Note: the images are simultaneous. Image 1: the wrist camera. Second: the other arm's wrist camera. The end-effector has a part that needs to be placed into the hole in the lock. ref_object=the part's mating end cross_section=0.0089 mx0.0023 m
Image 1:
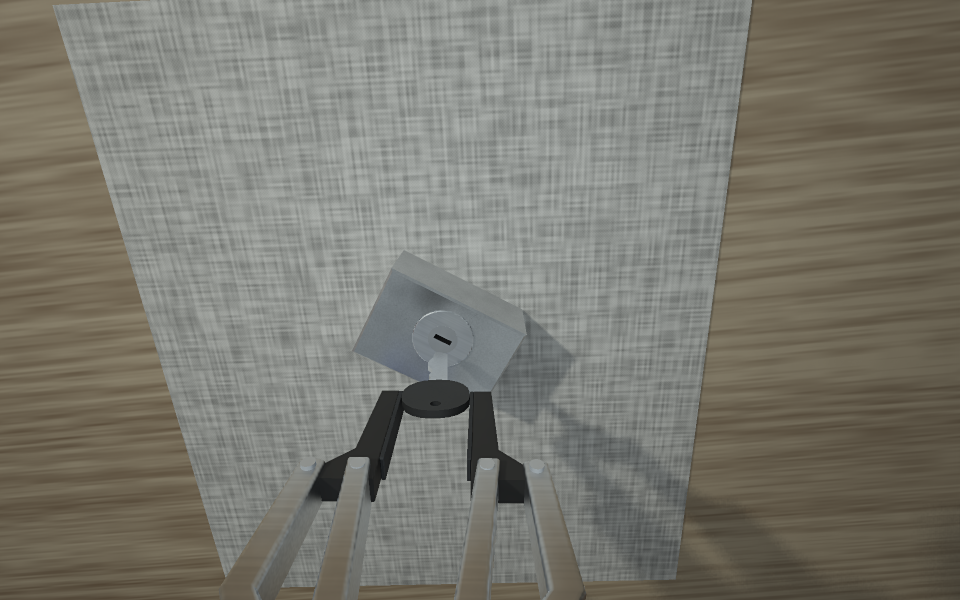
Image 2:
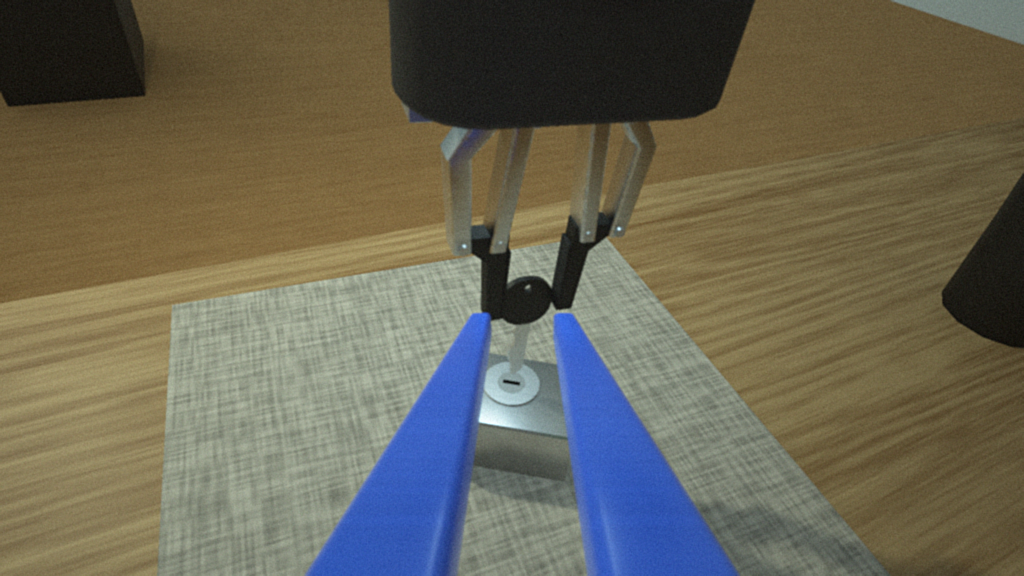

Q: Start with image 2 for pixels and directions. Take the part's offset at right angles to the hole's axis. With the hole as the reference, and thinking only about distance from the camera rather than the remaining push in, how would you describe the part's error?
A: Closer to the camera than the target
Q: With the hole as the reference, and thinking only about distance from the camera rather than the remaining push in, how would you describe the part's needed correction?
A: Further from the camera
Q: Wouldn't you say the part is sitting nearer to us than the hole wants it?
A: Yes
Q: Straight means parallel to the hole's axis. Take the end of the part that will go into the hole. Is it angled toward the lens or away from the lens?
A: Toward the lens
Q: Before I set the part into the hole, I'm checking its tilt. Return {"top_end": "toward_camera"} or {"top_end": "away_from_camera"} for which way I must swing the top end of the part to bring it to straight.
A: {"top_end": "toward_camera"}
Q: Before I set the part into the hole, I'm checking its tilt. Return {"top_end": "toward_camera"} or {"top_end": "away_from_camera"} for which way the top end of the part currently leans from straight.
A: {"top_end": "away_from_camera"}
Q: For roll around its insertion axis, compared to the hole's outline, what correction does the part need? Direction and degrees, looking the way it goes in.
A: Clockwise 27°
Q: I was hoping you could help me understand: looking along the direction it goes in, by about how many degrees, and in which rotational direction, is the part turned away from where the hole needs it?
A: 27° counterclockwise
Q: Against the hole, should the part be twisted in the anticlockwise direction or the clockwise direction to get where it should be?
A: clockwise
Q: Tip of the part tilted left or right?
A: Left
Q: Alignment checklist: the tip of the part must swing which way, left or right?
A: right
